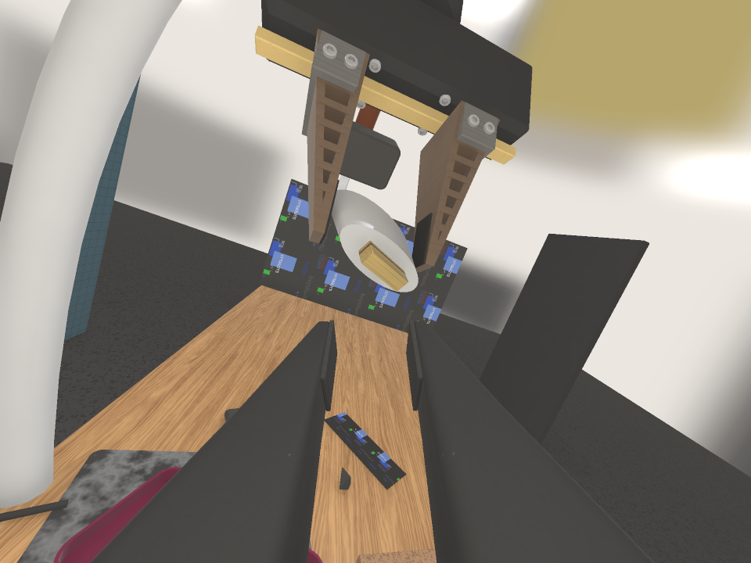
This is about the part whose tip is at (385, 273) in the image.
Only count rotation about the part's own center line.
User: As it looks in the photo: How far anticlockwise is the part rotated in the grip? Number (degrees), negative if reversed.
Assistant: -25.7
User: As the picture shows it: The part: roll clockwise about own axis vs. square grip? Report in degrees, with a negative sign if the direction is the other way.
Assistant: +25.7
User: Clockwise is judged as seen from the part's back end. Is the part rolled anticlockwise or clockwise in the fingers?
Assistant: anticlockwise
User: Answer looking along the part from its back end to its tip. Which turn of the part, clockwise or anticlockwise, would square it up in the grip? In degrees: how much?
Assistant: 25.7° clockwise
